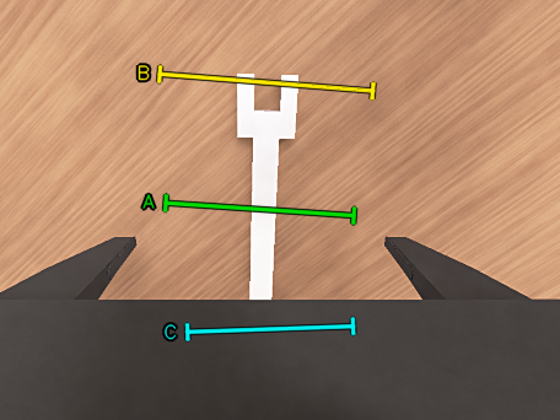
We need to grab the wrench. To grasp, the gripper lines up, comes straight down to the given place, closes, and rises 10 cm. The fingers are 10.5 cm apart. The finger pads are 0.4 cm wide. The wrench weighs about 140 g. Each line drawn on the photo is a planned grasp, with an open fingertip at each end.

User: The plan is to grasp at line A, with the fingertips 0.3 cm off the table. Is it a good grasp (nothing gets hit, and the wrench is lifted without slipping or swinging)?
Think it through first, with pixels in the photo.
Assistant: Open fingertips: (165, 202) and (353, 215)
Way in: clear.
The fingers overlap it by 0.5 cm from their tips.
Width at the pads: 1.2 cm
Once gripped, the pads press on it head-on.
Weight: about 140 g
Center of mass: (263, 210), 0.0 cm horizontally from the middle of where it's gripped
The pads can hold that.
Answer: Yes
